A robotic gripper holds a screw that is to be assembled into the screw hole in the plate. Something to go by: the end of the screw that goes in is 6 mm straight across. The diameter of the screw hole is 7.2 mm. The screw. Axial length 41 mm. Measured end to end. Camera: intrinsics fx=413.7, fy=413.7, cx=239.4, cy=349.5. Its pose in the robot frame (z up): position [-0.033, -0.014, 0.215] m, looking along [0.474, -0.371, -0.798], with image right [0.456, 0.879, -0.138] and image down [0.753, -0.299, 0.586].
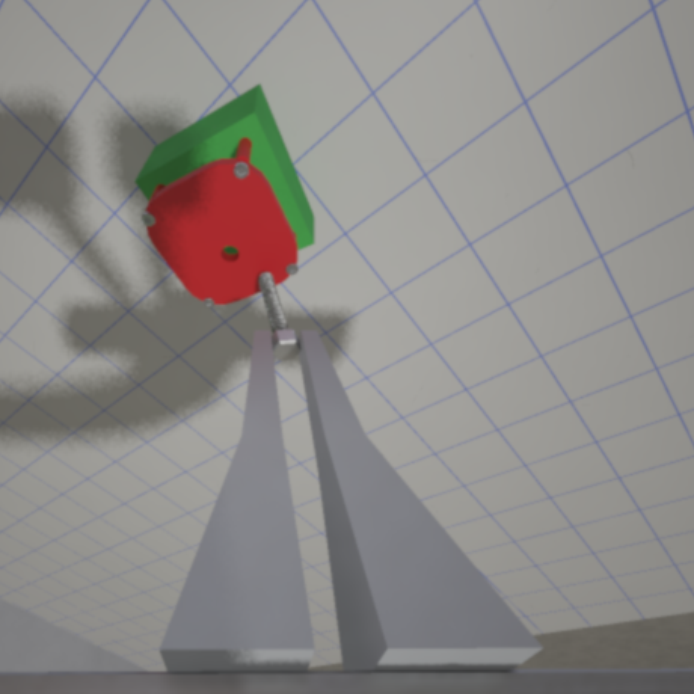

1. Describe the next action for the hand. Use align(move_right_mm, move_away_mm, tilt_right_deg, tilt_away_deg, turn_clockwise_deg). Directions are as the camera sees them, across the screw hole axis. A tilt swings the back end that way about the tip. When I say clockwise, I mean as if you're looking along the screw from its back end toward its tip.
align(-14.5, -8.2, -11, -1, 0)

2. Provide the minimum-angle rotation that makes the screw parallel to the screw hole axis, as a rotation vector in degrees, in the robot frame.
[9, -7, -1]

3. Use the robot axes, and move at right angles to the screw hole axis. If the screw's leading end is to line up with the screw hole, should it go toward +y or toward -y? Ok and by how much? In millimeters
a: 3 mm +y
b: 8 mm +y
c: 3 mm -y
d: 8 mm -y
d

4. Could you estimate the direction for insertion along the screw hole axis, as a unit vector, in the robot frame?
[-0.16, 0.00, -0.99]

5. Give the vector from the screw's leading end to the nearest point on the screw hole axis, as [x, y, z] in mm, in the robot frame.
[-14.4, -8.1, 2.4]

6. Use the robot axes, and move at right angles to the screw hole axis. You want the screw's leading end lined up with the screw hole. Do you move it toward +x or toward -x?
-x

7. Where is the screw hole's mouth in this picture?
x=230, y=254

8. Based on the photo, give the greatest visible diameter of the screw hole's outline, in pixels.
19 px

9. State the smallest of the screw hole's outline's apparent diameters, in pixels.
16 px

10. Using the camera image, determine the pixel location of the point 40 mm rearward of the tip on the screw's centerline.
x=286, y=350

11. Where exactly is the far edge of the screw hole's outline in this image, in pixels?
x=229, y=262

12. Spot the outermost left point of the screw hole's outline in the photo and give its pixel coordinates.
x=220, y=253

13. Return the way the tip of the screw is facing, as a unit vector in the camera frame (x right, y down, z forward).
[-0.13, -0.72, 0.68]

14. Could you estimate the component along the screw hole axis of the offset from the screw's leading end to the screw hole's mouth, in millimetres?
2 mm

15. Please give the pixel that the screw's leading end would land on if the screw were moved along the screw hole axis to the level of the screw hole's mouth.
x=265, y=275
